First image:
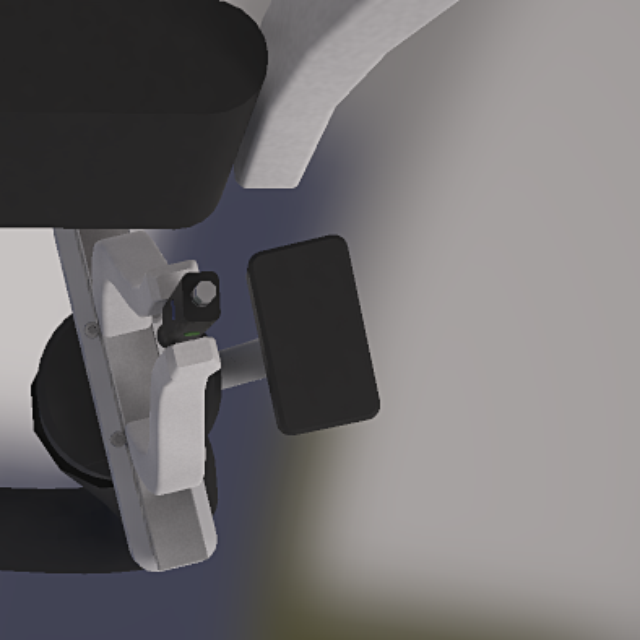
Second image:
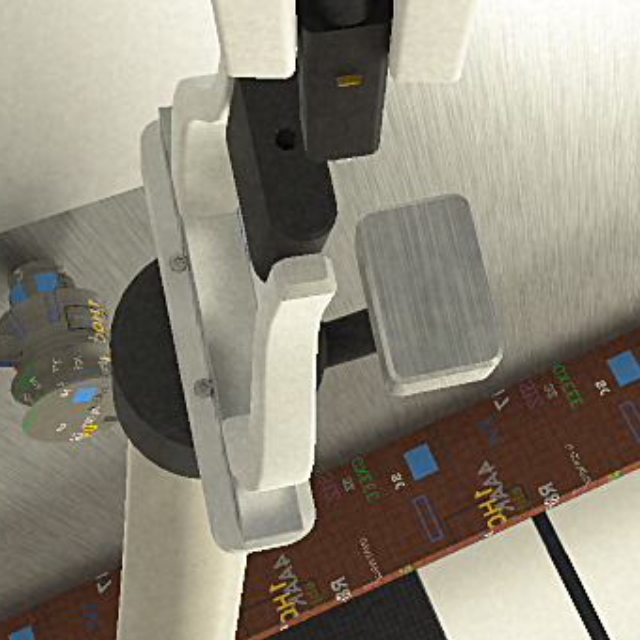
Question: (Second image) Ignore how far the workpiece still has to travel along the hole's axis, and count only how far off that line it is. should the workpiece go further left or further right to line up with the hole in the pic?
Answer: further left
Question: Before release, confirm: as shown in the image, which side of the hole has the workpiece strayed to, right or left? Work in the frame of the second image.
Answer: Right
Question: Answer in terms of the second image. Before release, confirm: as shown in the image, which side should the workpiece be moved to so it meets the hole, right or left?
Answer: Left
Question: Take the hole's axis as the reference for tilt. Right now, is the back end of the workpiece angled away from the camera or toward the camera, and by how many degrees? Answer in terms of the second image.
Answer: Toward the camera, 4 degrees
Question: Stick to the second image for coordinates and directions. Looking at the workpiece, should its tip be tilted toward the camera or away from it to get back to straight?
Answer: toward
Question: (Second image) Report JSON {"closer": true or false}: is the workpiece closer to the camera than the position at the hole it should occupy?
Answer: {"closer": true}
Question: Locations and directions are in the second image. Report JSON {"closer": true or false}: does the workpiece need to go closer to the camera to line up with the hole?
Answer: {"closer": false}
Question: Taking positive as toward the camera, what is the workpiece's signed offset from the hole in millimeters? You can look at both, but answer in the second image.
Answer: +22.4 mm
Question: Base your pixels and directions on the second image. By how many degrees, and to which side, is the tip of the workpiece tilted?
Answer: 8° to the right
